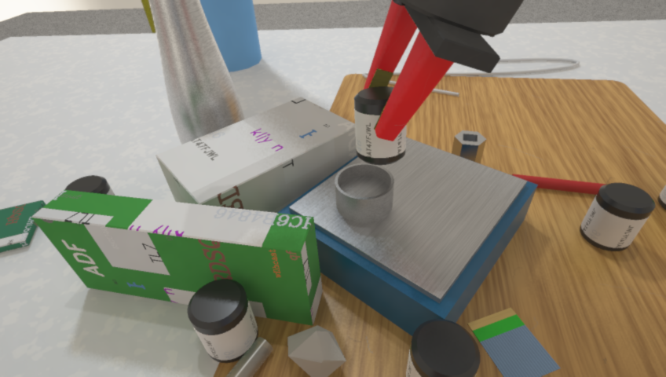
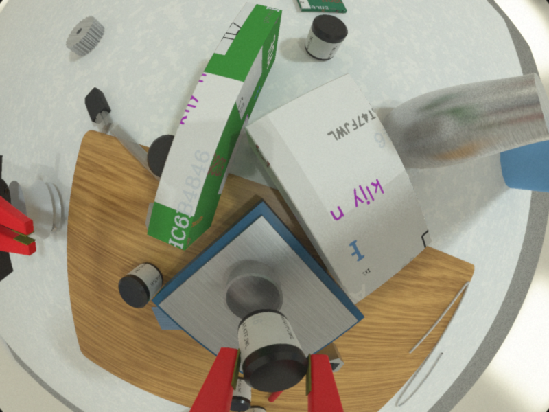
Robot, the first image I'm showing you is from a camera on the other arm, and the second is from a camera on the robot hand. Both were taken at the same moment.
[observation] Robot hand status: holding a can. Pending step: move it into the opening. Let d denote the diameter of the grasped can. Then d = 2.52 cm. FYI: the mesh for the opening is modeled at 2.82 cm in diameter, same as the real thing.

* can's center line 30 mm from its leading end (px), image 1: [380, 99]
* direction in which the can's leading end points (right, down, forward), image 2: [-0.21, -0.11, 0.97]
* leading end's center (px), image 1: [380, 155]
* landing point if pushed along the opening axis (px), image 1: [380, 172]
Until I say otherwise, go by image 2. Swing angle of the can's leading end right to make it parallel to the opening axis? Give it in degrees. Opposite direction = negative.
8
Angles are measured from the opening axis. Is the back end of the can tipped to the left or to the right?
right
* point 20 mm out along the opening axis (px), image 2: [251, 323]
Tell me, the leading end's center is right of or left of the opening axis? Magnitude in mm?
right, 5.1 mm
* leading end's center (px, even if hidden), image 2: [263, 327]
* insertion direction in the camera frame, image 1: [0.05, 0.77, 0.63]
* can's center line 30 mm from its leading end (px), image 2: [276, 371]
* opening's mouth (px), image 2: [253, 300]
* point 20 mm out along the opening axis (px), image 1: [364, 148]
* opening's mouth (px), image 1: [364, 180]
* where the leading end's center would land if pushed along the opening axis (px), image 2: [262, 314]
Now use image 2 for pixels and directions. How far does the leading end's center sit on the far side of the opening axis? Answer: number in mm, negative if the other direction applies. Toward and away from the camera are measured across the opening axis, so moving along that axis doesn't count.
9.6
